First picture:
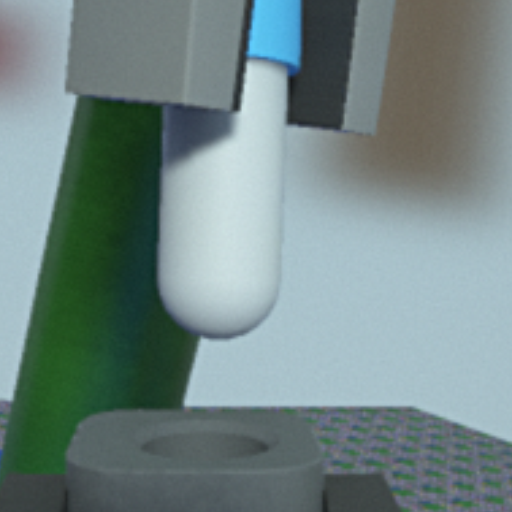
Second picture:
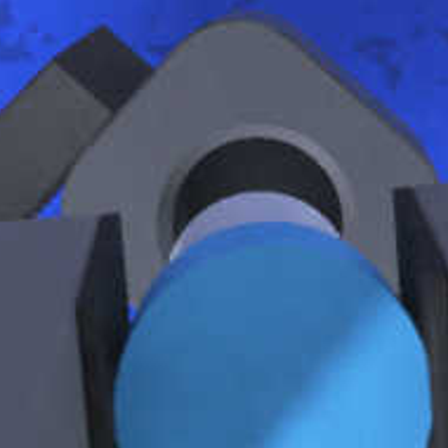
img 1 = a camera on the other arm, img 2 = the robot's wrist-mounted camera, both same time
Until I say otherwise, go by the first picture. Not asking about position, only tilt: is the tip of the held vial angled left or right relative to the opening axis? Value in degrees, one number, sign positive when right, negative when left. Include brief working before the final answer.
Tip at [217, 338]
20 mm back along its center line: [222, 191]
If it were straight, that would be at [217, 191]
The difference has a component of 5.1 px right
At about 7.43 px/mm, that's 5.1 / 7.43 = 0.7 mm
Its tail end leans asin(0.7 / 20) = 2° that way, so its tip points left
Answer: -2
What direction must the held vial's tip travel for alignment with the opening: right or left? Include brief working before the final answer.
Tip at [217, 338], opening at [204, 438]
Gap along the axis ≈ 14.2 mm
Pushed straight in, it lands at [216, 439]
Its miss has a component of 12.0 px right
Scale that way ≈ 7.24 px/mm
Offset = 12.0 / 7.24 = 1.7 mm
Answer: left
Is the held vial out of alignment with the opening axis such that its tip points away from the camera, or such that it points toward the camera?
toward
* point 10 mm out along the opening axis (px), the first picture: [205, 368]
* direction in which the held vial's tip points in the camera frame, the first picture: [-0.04, 1.00, -0.02]
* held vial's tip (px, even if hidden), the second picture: [257, 269]
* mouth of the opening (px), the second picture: [256, 224]
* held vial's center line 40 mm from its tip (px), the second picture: [271, 376]
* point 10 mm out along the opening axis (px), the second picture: [251, 243]
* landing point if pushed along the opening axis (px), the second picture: [264, 240]
